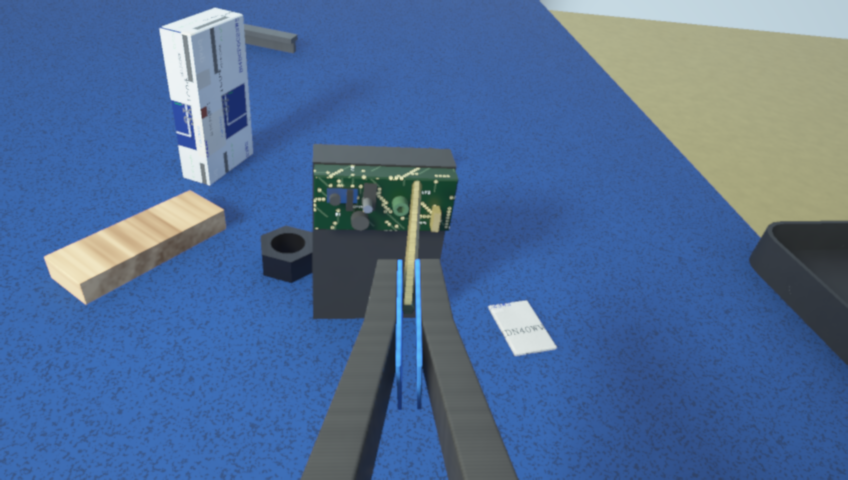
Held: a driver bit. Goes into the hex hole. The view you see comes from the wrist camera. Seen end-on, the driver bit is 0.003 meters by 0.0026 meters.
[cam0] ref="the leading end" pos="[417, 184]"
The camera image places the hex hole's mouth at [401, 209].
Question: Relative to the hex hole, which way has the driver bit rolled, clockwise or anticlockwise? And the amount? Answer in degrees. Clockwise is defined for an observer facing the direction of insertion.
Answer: Hard to tell from this view: somewhere between 5.0° clockwise and 30.0° anticlockwise. A closer look or another angle would help.
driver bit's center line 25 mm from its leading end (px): [415, 211]

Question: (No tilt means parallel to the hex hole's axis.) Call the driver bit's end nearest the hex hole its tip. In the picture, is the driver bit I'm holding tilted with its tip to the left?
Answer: No
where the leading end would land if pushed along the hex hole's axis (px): [414, 171]

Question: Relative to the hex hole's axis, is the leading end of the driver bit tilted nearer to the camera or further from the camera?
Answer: further

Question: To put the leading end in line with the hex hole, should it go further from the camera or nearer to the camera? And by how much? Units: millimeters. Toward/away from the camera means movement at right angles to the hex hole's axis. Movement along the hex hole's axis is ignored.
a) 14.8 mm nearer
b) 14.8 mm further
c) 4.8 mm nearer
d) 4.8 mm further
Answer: b

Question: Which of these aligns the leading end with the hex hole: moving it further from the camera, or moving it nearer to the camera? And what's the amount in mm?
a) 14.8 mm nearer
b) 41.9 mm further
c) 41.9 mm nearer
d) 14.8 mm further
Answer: d

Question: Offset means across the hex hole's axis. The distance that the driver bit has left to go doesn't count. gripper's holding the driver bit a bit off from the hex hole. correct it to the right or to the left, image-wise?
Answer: to the left
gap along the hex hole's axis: 8.6 mm
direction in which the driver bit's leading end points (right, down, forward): [0.02, -0.40, 0.91]
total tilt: 16.3°
